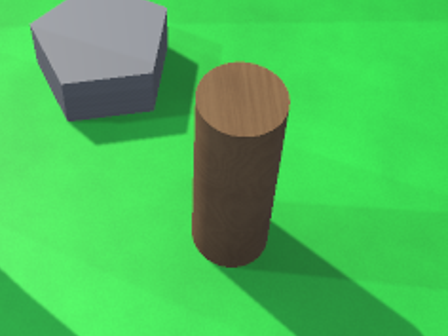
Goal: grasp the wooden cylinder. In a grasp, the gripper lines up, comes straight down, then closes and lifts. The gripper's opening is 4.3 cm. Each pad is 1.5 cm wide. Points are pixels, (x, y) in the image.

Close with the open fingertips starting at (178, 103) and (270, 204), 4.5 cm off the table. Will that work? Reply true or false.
true
